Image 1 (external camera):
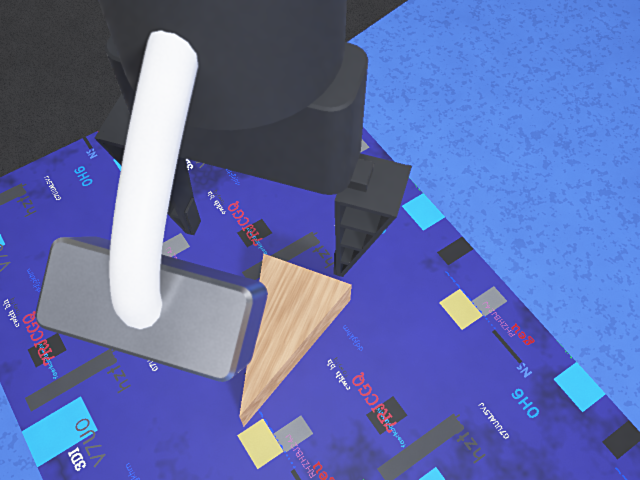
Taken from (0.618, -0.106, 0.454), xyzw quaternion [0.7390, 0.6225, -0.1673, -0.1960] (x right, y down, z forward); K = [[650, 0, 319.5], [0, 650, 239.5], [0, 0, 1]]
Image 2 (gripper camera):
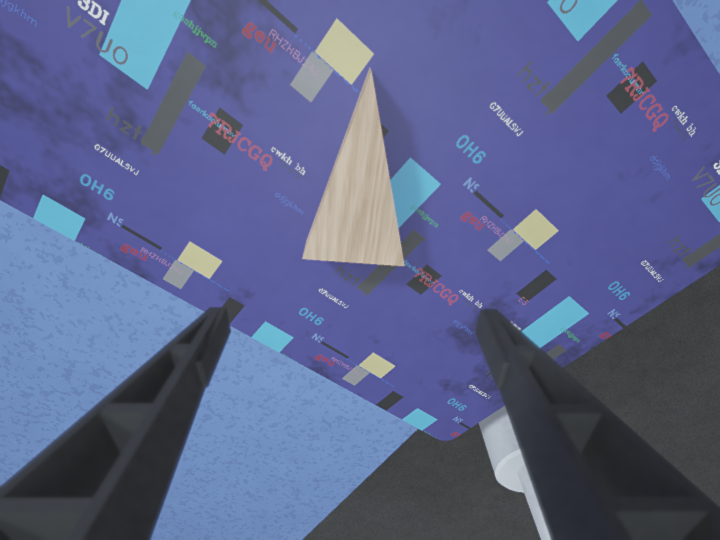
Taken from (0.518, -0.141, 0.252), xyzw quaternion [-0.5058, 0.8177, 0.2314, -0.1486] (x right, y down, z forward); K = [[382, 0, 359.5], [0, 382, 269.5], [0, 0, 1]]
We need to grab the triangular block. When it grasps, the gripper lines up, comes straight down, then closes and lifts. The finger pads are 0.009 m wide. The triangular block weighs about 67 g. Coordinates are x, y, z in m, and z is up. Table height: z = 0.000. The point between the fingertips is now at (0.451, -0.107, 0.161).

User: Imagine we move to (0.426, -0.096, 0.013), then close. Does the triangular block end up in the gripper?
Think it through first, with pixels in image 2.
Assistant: Open fingertips: (301, 211) and (413, 212)
Their height above the table: 0.013 m
Way in: clear.
The fingers overlap it by 0.014 m from their tips.
Width at the pads: 0.053 m
Once gripped, the pads press on it about 15° from head-on.
Weight: about 67 g
Center of mass: (358, 201), 0.008 m horizontally from the middle of where it's gripped
The pads can hold that.
Answer: Yes.
